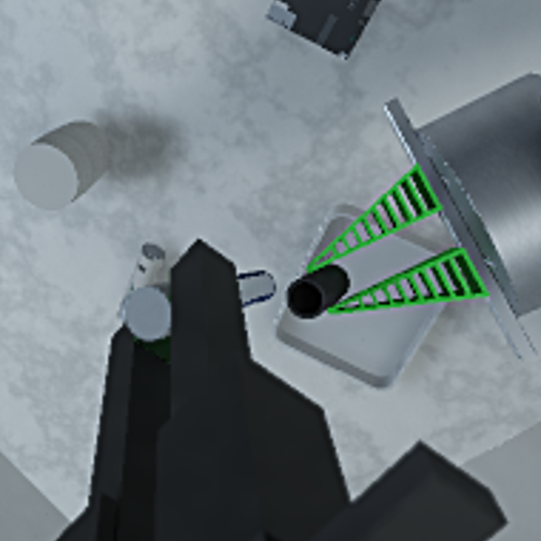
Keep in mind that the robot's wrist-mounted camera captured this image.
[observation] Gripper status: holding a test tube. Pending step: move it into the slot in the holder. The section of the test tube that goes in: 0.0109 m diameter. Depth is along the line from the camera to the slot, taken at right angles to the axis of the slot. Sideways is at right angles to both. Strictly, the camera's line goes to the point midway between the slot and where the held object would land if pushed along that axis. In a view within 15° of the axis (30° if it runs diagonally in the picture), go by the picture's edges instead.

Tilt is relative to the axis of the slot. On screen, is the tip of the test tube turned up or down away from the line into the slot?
down

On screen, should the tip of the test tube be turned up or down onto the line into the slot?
up

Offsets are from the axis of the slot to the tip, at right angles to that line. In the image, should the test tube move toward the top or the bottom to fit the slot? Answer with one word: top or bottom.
bottom

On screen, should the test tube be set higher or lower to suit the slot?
lower

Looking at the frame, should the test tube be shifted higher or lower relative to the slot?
Lower

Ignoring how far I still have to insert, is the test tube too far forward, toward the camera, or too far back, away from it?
It's too far back.

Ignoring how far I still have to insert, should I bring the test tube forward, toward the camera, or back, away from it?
I should bring it forward.

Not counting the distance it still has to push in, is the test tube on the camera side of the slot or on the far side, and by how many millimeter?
On the far side, 4 mm.
